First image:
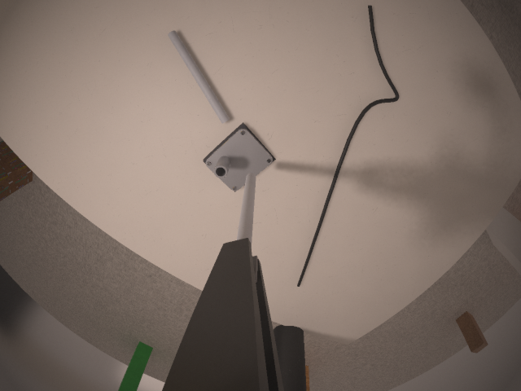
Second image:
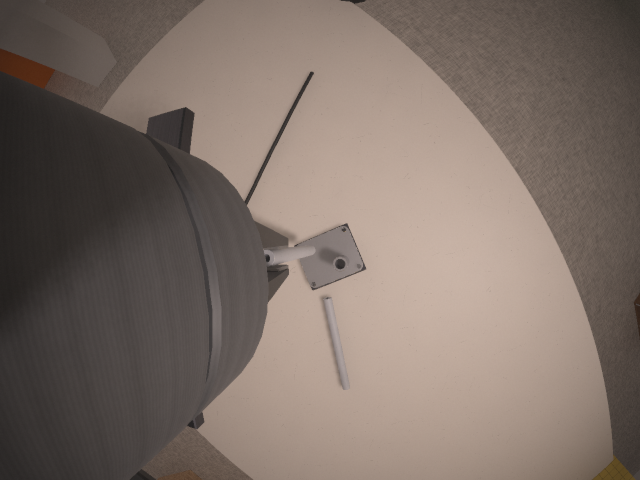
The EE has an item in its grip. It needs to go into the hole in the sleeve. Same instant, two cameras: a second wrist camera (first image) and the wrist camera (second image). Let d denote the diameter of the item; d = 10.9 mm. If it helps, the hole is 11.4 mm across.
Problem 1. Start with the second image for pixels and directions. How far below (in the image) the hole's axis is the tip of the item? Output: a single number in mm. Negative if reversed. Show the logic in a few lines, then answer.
Tip at x=310, y=250, hole at x=340, y=264
Gap along the axis ≈ 5.8 mm
Pushed straight in, it lands at x=311, y=250
Its miss has a component of 13.7 px up in the image
Scale that way ≈ 0.91 px/mm
Offset = 13.7 / 0.91 = 15.1 mm
=> -15.1

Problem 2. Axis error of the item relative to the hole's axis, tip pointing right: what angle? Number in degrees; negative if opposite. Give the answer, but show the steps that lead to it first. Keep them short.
Tip at x=310, y=250
50 mm back along its center line: x=299, y=252
If it were straight, that would be at x=299, y=252
The difference has a component of 0.0 px right
At about 1.07 px/mm, that's 0.0 / 1.07 = 0.0 mm
Its back end leans asin(0.0 / 50) = 0° that way
=> 0

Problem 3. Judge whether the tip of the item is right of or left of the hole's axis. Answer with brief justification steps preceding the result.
Tip at x=310, y=250, hole at x=340, y=264
Gap along the axis ≈ 5.8 mm
Pushed straight in, it lands at x=311, y=250
Its miss has a component of 28.7 px left
Scale that way ≈ 0.91 px/mm
Offset = 28.7 / 0.91 = 31.5 mm
=> left

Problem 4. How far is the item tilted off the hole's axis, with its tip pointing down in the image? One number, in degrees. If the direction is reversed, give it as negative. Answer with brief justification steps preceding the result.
Tip at x=310, y=250
50 mm back along its center line: x=299, y=252
If it were straight, that would be at x=299, y=252
The difference has a component of 0.0 px up in the image
At about 1.1 px/mm, that's 0.0 / 1.1 = 0.0 mm
Its back end leans asin(0.0 / 50) = 0° that way
=> 0
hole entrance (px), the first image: x=220, y=171
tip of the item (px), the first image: x=251, y=177
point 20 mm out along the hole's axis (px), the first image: x=217, y=179
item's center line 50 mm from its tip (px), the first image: x=248, y=201
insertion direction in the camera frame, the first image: [0.01, -0.50, 0.87]
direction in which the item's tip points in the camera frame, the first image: [0.01, -0.50, 0.87]
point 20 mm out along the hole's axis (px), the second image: x=338, y=265
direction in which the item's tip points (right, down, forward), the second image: [0.16, 0.00, 0.99]
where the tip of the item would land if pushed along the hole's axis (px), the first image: x=251, y=175
